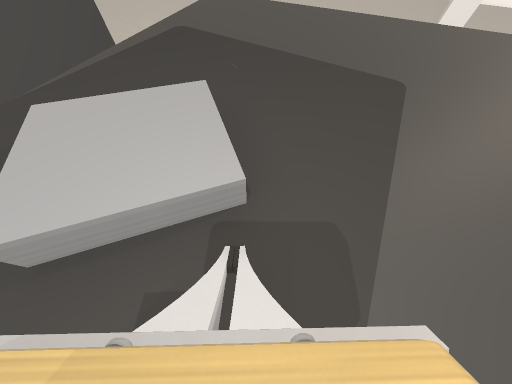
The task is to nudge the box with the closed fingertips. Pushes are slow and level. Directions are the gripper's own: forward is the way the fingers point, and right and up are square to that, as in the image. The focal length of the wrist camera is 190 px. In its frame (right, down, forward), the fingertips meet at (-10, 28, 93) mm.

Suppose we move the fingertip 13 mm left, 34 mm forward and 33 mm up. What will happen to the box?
It slides, and turns counterclockwise by about 10° (seen from above).
